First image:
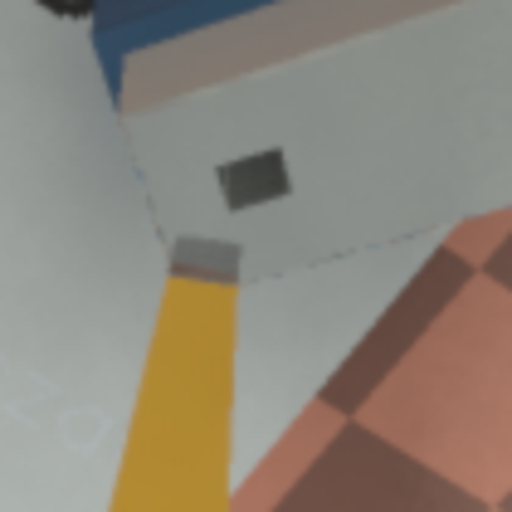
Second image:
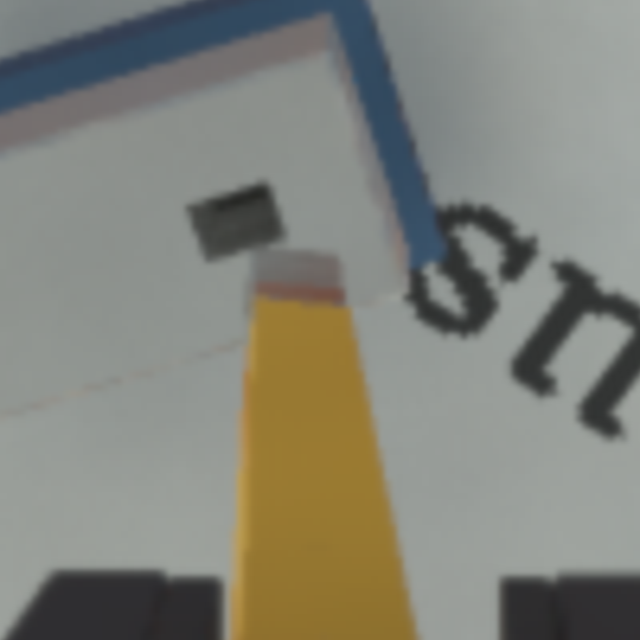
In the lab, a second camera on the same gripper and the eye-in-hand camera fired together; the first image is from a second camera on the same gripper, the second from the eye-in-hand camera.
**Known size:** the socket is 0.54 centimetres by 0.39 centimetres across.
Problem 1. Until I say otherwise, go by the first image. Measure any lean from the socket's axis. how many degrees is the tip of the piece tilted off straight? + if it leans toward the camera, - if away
-5°
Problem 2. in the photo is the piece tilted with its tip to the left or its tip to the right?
right
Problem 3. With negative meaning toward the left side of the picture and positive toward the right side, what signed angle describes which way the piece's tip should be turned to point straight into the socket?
-3°
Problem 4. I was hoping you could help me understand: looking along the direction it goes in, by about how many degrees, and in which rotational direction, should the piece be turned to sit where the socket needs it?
25° counterclockwise
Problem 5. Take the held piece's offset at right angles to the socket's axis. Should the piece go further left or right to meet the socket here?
right
